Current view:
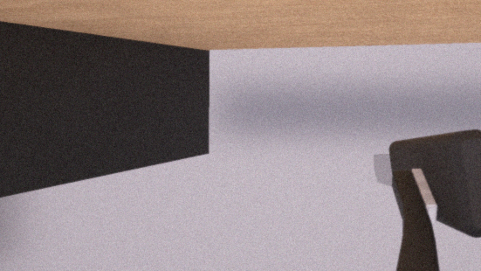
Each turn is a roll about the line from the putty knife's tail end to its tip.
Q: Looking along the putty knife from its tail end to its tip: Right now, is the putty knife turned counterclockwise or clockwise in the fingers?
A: Counterclockwise
